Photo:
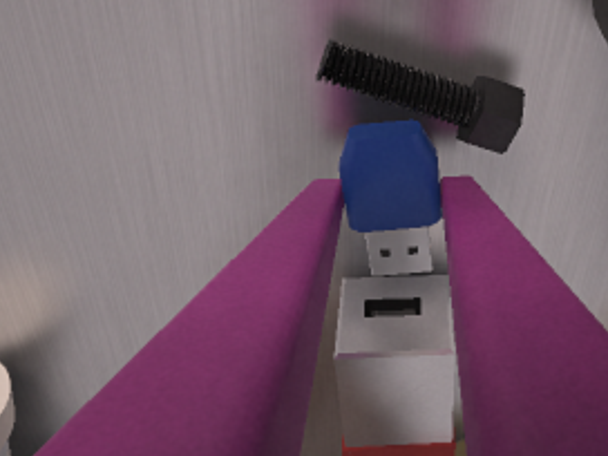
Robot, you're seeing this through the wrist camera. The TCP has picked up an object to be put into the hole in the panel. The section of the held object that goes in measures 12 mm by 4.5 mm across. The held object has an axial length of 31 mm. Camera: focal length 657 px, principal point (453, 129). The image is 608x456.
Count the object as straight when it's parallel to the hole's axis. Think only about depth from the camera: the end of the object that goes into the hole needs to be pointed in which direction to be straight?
Away from the camera
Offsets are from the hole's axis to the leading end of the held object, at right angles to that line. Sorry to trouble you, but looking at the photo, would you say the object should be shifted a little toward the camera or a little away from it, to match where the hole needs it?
away
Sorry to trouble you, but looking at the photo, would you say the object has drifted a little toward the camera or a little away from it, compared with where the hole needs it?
toward
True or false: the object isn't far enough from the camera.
True
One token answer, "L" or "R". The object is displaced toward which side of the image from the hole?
R
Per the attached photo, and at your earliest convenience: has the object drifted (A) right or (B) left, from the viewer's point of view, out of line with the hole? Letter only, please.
A
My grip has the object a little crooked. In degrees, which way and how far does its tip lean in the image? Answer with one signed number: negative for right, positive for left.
-4°
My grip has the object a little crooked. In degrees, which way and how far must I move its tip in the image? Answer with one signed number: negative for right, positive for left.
4°
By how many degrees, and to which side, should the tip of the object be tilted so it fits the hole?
4° to the left
